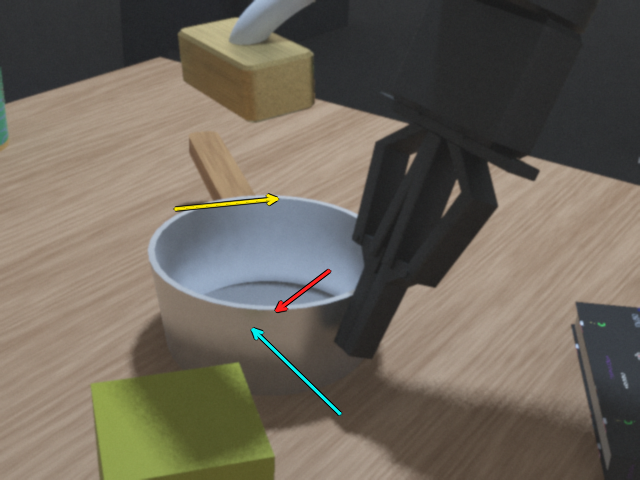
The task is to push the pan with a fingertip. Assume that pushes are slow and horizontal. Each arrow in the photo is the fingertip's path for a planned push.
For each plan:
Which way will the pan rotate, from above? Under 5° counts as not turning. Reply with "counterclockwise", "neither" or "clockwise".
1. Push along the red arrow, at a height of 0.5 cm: neither
